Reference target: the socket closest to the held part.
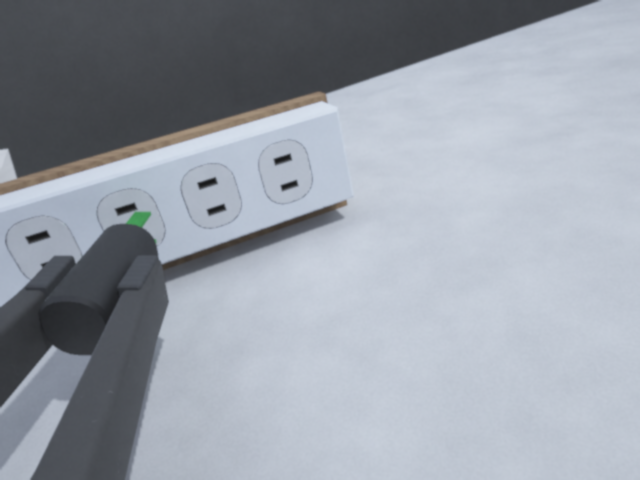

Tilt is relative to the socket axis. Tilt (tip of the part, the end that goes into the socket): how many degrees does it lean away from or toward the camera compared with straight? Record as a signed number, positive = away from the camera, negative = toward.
-8°
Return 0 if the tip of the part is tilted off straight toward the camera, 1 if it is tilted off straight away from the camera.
0
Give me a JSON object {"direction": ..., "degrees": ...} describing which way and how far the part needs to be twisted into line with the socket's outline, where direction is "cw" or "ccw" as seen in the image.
{"direction": "ccw", "degrees": 11}
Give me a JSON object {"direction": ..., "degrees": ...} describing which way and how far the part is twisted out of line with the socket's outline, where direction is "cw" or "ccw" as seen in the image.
{"direction": "cw", "degrees": 11}
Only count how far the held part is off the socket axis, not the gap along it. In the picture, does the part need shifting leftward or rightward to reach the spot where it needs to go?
It needs shifting leftward.
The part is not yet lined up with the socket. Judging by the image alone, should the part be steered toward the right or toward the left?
Toward the left
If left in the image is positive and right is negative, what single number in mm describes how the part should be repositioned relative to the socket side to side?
+5 mm
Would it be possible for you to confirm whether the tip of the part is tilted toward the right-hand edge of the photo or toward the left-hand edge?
It is tilted toward the right-hand edge.
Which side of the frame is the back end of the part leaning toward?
Left
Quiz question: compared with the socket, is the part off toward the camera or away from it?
Toward it
